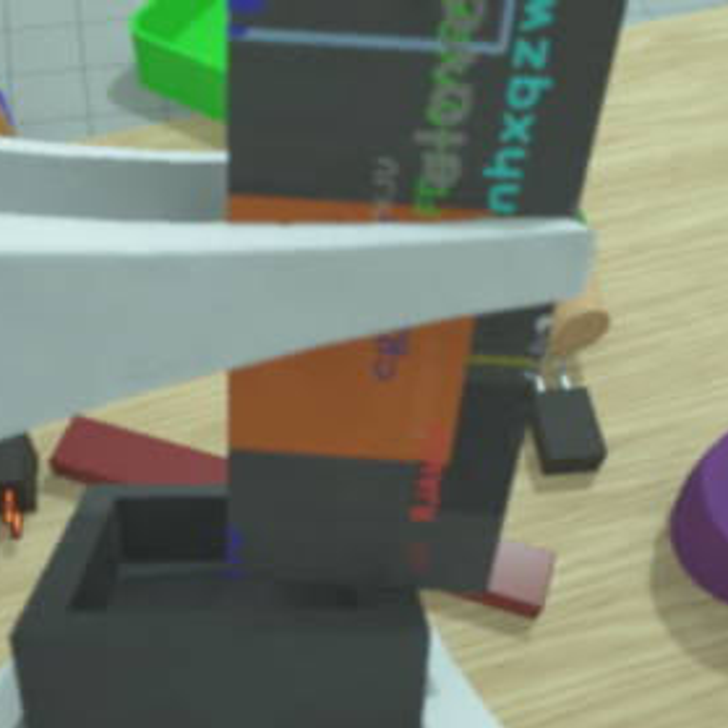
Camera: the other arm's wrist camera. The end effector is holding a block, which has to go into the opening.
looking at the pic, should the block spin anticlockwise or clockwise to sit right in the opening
anticlockwise
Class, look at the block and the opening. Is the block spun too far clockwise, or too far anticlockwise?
clockwise
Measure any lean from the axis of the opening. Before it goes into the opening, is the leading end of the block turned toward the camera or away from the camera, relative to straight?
away
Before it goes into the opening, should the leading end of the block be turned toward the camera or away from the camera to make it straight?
toward
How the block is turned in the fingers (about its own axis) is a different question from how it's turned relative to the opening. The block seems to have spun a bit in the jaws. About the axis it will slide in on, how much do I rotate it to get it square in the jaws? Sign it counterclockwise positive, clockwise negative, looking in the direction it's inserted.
23°
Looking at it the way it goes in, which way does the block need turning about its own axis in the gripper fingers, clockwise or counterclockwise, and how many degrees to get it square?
23° counterclockwise
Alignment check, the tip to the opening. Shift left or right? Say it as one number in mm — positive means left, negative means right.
20.4
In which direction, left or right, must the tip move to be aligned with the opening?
Left
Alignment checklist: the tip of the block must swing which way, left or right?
right
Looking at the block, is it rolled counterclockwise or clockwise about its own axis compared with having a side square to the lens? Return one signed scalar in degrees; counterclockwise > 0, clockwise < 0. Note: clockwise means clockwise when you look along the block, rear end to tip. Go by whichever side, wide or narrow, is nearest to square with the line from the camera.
4
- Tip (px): [355, 520]
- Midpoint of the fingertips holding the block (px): [462, 211]
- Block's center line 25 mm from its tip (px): [371, 371]
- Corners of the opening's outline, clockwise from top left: [115, 496], [351, 494], [379, 609], [65, 612]
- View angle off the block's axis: 59°
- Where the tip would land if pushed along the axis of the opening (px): [354, 543]
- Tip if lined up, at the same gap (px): [228, 521]
